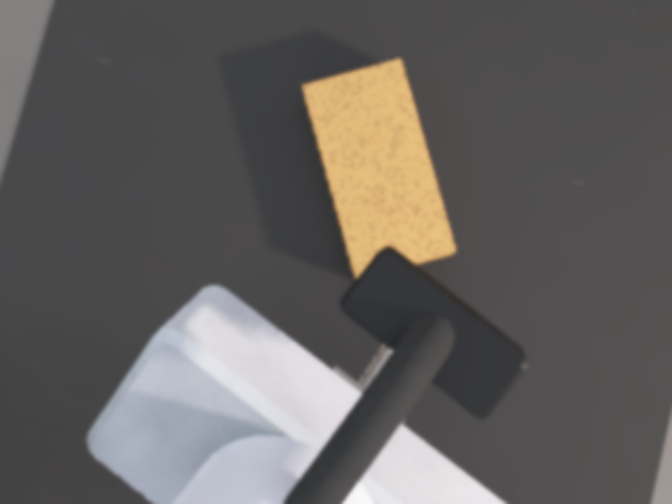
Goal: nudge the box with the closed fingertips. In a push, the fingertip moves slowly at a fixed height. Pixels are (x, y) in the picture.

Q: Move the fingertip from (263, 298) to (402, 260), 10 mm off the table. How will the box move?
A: It slides, and turns counterclockwise by about 20° (seen from above).
